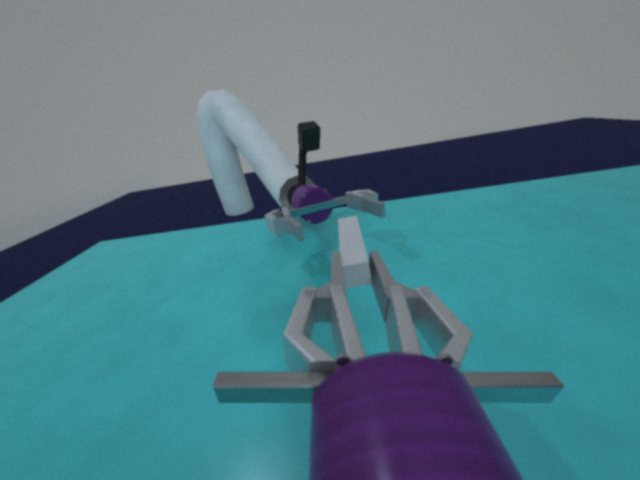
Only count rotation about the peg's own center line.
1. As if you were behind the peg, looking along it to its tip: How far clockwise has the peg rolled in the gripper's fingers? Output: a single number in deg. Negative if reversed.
-13
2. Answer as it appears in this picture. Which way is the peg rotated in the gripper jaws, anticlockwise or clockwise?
anticlockwise
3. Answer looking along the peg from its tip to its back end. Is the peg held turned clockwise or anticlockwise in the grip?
clockwise
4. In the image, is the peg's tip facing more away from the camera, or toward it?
away
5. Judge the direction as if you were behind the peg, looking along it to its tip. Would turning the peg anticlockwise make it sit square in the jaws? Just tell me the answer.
no
